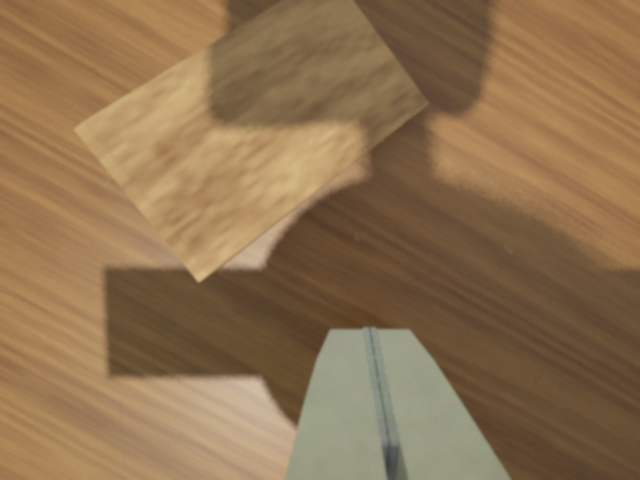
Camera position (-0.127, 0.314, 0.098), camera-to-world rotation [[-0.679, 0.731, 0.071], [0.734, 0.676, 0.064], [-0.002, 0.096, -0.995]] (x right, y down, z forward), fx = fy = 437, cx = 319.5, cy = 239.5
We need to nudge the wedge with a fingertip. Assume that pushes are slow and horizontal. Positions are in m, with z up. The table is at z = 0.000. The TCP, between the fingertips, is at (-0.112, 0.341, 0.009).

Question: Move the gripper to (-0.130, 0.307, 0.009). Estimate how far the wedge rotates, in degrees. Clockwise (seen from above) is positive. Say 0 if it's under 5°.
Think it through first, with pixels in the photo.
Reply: The push goes from (368, 342) to (308, 164).
In the photo, it goes mostly up.
The center of mass is at (245, 141).
The push's line passes right of the center of mass.
Pushing up, right of the center of mass, turns it counterclockwise.
Answer: -11
